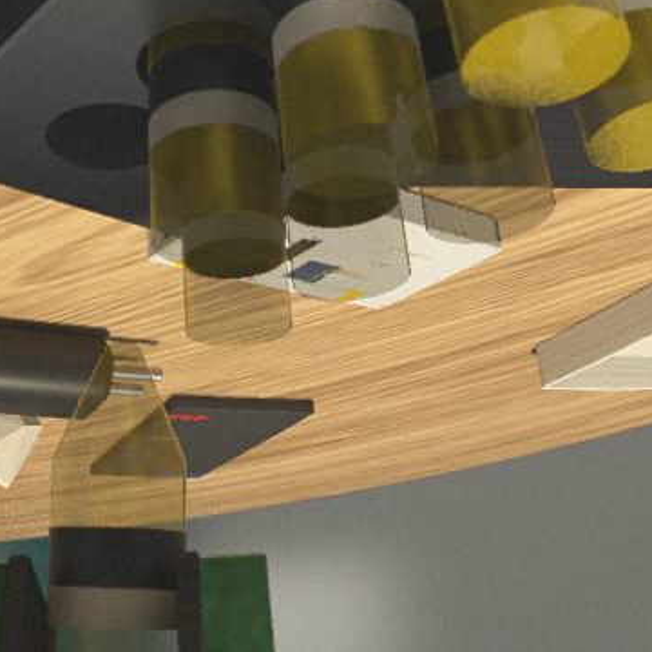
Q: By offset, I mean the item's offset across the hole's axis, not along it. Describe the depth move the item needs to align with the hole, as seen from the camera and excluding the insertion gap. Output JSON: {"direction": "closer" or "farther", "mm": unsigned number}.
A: {"direction": "farther", "mm": 7.9}
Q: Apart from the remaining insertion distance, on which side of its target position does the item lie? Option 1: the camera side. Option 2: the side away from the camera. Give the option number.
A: 1
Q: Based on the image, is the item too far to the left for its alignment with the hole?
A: No
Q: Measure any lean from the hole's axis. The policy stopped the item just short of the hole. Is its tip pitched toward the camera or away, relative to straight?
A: Its tip is pitched toward the camera.
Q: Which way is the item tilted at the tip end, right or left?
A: Right
